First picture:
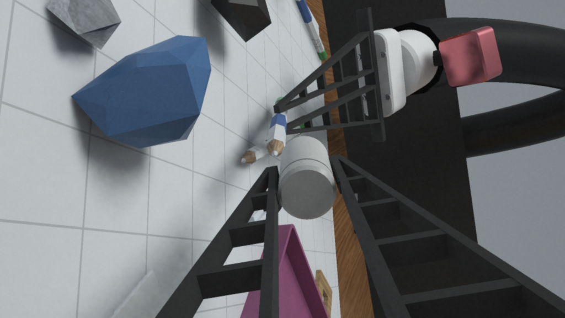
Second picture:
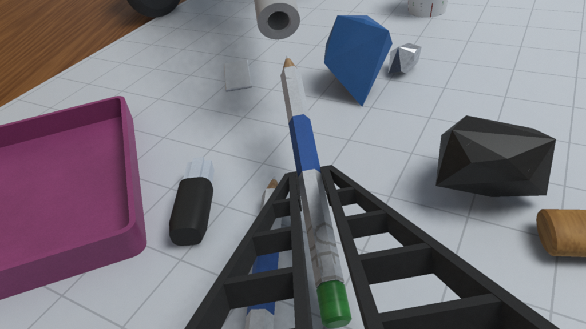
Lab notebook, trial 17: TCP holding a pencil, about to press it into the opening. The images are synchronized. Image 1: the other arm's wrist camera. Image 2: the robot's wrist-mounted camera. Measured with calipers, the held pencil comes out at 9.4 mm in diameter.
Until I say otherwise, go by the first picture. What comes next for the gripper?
Move the pencil 13.1 mm right and 1.8 mm closer to the camera. Then slide it straight in.
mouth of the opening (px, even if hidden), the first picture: (304, 158)
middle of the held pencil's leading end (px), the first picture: (274, 155)
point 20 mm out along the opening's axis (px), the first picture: (303, 145)
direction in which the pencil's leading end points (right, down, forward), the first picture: [-0.02, 0.31, -0.95]
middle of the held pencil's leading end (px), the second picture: (287, 56)
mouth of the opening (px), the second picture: (278, 21)
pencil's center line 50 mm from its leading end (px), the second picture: (301, 135)
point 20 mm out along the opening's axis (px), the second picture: (283, 49)
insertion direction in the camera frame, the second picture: [-0.13, -0.80, 0.59]
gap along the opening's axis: 9.2 mm
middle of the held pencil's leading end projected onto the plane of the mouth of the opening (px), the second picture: (284, 43)
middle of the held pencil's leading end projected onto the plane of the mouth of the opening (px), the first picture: (273, 162)
